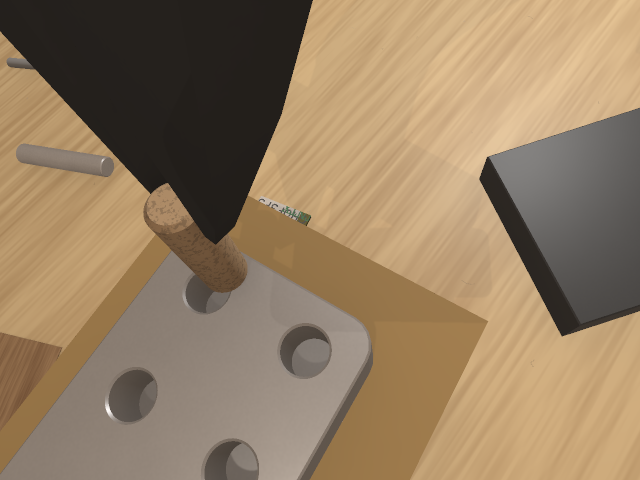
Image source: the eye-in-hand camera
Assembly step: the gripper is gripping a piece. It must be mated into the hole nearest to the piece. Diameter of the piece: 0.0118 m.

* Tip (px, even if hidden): [226, 272]
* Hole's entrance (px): [207, 289]
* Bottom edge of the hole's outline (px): [204, 312]
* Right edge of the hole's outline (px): [229, 288]
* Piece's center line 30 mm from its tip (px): [182, 218]
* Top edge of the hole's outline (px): [209, 267]
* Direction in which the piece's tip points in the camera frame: [0.11, 0.44, 0.89]
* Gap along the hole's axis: 0.3 mm
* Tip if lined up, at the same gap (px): [206, 289]
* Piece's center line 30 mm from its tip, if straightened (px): [180, 223]
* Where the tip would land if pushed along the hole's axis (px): [227, 273]

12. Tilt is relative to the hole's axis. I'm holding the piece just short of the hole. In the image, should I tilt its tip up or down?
Up

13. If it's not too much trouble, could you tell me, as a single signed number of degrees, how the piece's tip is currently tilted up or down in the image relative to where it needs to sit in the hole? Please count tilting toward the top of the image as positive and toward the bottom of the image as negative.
-2°

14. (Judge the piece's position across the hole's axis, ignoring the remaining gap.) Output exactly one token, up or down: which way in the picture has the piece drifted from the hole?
up

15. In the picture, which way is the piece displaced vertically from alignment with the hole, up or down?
Up
